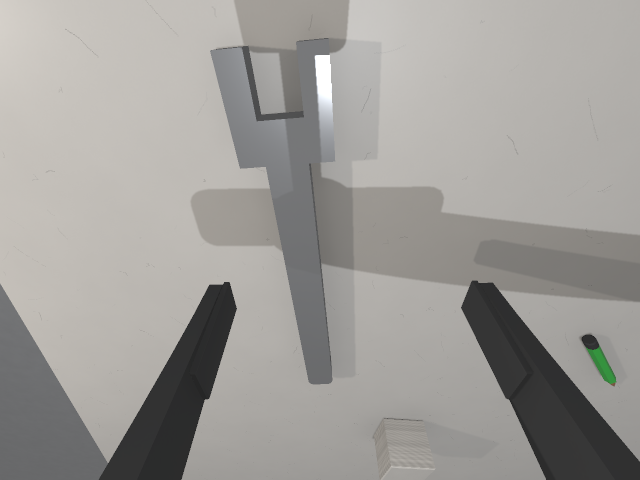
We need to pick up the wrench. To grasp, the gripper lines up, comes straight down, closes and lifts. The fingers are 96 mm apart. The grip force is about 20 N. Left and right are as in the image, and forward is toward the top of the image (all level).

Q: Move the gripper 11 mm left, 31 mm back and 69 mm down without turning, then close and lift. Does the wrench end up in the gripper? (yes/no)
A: yes
